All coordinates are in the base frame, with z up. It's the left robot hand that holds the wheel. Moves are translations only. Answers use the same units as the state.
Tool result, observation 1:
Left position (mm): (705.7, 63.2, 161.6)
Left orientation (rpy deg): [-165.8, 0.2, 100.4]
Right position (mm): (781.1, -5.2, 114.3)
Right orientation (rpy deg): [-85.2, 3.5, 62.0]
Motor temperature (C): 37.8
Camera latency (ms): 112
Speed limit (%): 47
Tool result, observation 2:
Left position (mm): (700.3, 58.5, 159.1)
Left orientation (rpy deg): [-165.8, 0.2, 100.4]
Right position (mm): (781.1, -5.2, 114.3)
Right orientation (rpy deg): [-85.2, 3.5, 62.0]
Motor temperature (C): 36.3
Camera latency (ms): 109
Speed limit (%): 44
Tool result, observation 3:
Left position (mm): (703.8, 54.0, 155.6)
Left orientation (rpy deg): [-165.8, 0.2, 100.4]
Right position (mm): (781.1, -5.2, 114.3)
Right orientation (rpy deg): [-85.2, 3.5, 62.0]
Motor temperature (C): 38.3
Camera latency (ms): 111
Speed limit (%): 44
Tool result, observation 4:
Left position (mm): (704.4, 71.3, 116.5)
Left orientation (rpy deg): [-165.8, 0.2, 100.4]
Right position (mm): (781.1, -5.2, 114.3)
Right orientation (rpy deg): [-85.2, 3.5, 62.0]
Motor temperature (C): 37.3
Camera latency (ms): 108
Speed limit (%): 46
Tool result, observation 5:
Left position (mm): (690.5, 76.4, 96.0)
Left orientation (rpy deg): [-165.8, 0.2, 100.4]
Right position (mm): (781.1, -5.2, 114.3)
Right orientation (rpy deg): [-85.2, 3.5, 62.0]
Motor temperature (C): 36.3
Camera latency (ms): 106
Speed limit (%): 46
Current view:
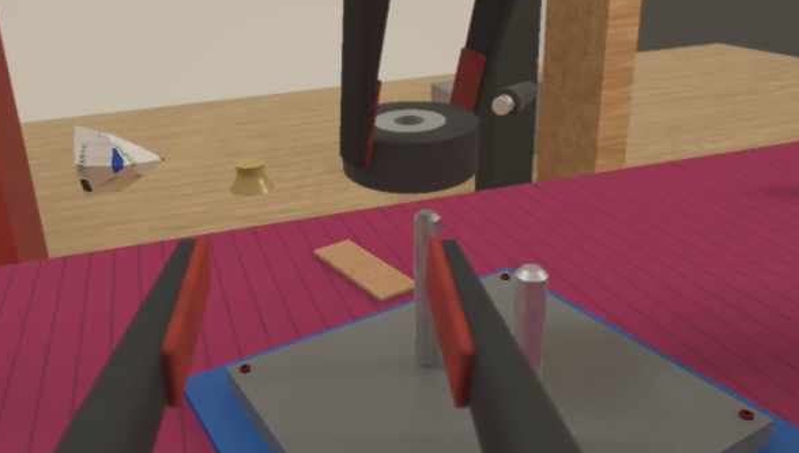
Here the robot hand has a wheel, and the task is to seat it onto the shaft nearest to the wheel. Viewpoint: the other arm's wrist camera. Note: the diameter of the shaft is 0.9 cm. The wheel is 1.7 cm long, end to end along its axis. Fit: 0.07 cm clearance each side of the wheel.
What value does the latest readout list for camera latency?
106 ms
